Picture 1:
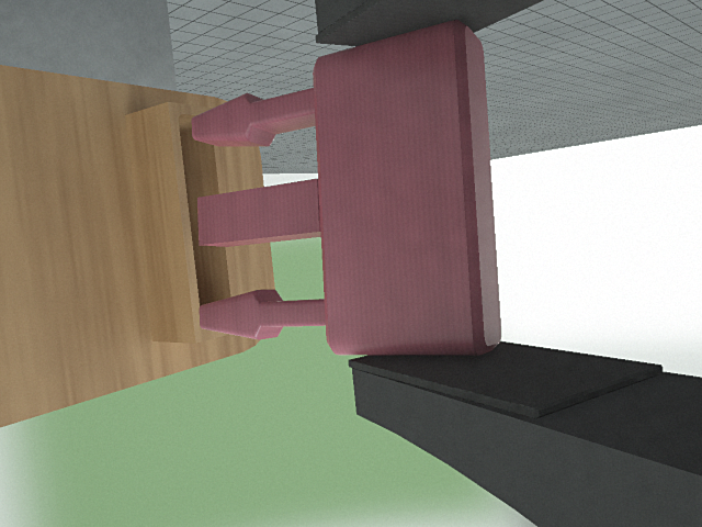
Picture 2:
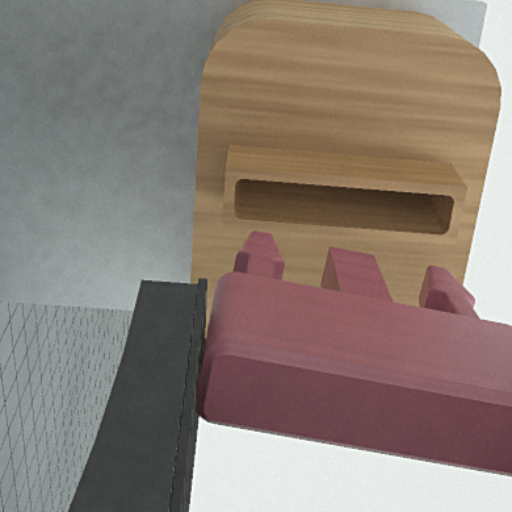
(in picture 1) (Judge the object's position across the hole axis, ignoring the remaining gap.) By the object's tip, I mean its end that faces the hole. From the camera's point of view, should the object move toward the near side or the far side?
Toward the far side.
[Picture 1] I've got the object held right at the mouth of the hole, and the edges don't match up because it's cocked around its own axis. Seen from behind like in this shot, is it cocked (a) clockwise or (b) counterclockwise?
a
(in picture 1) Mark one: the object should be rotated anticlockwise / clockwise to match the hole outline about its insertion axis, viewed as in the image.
anticlockwise
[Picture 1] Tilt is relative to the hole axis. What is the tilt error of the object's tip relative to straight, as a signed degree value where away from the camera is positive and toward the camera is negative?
-7°
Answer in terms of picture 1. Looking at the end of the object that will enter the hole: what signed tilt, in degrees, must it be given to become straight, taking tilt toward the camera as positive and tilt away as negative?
-7°
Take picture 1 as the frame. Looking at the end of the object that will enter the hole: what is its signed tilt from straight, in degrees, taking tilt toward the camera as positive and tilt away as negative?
7°
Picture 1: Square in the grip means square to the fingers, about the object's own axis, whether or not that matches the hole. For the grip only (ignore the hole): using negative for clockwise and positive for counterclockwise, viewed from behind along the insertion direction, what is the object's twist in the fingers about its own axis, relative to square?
-7°
